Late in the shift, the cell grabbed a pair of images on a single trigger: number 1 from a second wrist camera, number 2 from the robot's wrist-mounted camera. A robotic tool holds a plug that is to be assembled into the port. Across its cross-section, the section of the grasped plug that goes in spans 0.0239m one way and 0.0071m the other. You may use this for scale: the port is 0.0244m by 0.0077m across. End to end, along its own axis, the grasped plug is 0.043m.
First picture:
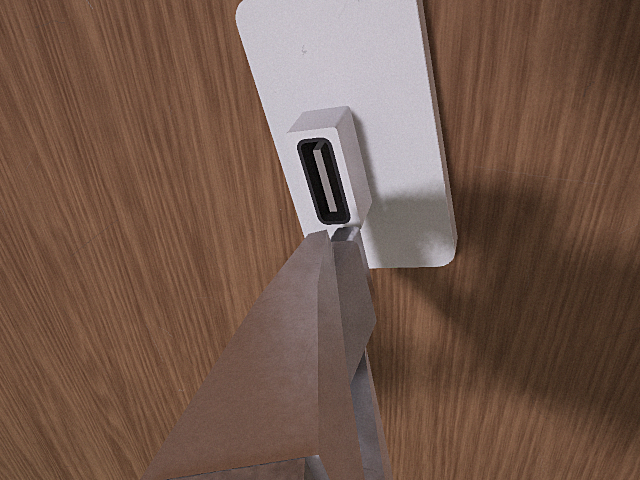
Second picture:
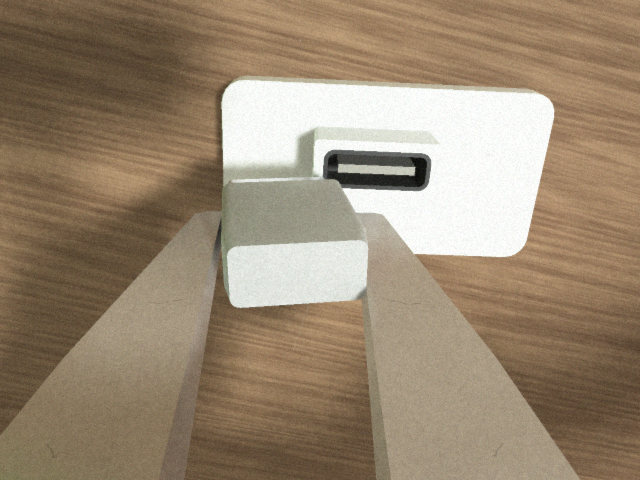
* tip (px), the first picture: [356, 264]
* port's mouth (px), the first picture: [324, 183]
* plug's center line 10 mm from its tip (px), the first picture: [346, 283]
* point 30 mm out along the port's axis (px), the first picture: [287, 248]
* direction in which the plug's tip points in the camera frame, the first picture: [0.32, -0.46, 0.83]
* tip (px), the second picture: [278, 191]
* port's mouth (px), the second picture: [376, 170]
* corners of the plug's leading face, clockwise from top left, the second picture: [227, 179], [327, 176], [327, 203], [229, 207]
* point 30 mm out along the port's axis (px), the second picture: [393, 216]
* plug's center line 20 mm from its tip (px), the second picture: [286, 223]
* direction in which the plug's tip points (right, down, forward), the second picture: [-0.15, -0.41, 0.90]
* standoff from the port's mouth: 4.8 mm
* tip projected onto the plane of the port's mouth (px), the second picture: [279, 185]
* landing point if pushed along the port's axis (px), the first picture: [360, 254]
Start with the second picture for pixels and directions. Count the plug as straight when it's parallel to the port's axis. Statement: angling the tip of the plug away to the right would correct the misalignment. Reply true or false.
true
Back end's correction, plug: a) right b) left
b
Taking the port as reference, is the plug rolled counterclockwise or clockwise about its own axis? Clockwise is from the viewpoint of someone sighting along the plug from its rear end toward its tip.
counterclockwise
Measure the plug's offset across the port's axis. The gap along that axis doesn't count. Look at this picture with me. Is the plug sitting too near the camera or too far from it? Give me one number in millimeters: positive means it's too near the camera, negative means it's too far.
-1.2 mm
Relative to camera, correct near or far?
Near
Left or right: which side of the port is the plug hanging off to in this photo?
left
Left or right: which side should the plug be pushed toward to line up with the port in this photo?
right
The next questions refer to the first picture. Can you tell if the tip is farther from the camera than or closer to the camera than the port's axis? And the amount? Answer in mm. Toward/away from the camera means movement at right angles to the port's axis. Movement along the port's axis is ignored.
17.2 mm farther
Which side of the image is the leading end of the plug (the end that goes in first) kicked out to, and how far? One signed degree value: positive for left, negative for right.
-5°
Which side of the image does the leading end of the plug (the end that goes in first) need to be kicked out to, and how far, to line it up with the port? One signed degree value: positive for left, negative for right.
5°
